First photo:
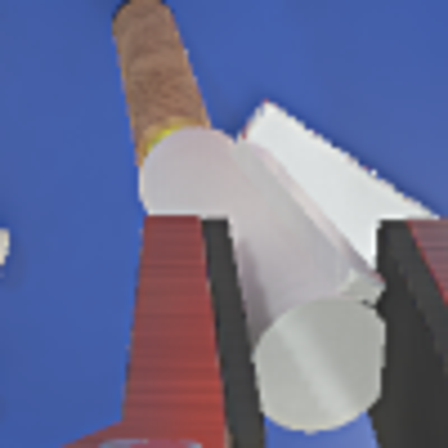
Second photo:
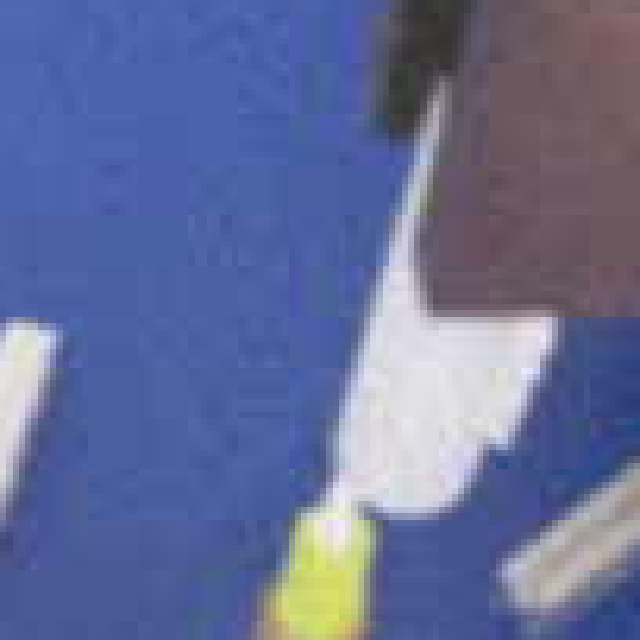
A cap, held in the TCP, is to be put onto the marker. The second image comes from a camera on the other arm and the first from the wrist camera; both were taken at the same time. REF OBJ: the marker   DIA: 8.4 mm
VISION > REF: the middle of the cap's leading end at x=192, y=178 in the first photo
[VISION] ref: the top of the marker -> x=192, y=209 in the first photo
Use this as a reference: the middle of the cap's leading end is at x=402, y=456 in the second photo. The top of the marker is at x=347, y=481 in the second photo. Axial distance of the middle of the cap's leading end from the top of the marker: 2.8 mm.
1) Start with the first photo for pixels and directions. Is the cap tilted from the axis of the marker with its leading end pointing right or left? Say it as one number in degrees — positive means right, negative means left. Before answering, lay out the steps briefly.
Leading end at x=192, y=178
30 mm back along its center line: x=261, y=279
If it were straight, that would be at x=220, y=278
The difference has a component of 39.6 px right
At about 9.84 px/mm, that's 39.6 / 9.84 = 4.0 mm
Its back end leans asin(4.0 / 30) = 8° that way, so its leading end points left
So: -8

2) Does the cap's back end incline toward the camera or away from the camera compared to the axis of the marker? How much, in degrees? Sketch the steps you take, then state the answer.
If it were straight, the cap would be seen about 21° from end-on
It's seen about 24° from end-on
Its back end leans 24 - 21 = 3° away from the camera, so its leading end points toward the camera
So: 3° away

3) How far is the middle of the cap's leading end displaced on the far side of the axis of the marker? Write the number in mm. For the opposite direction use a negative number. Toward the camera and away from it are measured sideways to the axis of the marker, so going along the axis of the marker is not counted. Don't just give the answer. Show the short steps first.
The first photo: leading end at x=192, y=178, marker at x=192, y=209
The second photo: leading end at x=402, y=456, marker at x=347, y=481
Let g be the gap along the axis, d the offset away from the first photo's camera, and s the offset to the right in the first photo
s ≈ 1.0 mm
In the first photo it looks -3.5 mm out along the axis: 0.37 g + 0.93 d - 0.01 s = -3.5
In the second photo it looks 3.4 mm out along the axis: 0.67 g - 0.42 d - 0.61 s = 3.4
Solving: g = 2.9 mm, d = -4.9 mm
So: -4.9
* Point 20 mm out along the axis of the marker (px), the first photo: x=209, y=273
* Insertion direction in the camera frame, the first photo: [-0.06, -0.40, 0.92]
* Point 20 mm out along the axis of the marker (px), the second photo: x=381, y=335
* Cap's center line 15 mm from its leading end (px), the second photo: x=433, y=365
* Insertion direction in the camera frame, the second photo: [-0.03, 0.54, 0.84]
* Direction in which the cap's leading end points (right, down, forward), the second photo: [-0.04, 0.42, 0.91]
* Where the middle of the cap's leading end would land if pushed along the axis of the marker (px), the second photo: x=397, y=476
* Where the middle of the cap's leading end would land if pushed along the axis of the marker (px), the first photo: x=190, y=171

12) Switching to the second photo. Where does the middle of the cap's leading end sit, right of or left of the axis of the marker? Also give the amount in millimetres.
4.6 mm right

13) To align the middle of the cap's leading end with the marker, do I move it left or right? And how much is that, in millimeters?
4.6 mm left
